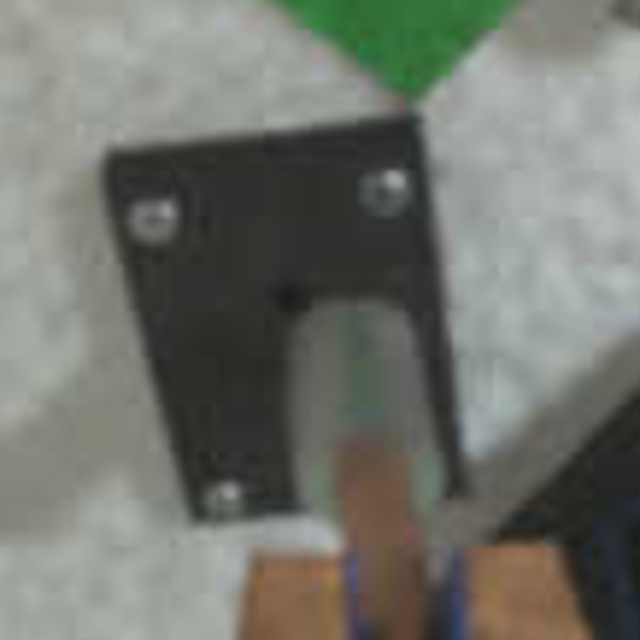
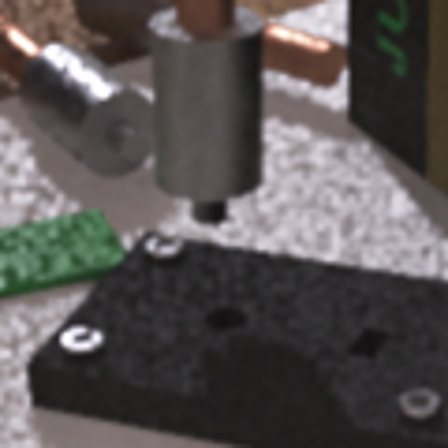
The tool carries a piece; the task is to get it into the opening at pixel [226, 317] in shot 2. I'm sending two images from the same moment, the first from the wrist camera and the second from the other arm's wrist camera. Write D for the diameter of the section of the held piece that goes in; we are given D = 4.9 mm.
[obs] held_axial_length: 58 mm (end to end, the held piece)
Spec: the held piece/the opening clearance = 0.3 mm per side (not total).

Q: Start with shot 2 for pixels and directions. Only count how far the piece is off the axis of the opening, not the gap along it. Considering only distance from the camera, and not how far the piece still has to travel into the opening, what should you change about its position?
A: Move it closer to the camera

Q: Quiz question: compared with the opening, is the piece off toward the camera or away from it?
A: Away from it

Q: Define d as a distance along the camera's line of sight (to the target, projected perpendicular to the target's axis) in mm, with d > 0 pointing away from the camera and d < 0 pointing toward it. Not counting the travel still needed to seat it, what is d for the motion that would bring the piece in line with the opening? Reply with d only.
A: -8.3

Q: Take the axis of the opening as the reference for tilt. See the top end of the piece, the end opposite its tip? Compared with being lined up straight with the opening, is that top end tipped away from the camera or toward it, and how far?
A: Away from the camera, 4 degrees.

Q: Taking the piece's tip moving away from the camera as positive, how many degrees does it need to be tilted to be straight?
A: 4°

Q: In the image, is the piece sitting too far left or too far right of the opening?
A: Left

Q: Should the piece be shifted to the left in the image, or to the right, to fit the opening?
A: It should be shifted to the right.

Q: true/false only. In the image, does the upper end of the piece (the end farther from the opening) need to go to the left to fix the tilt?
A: true

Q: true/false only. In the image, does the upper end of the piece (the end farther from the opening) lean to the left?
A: false

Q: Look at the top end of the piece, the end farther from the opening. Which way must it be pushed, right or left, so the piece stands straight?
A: Left
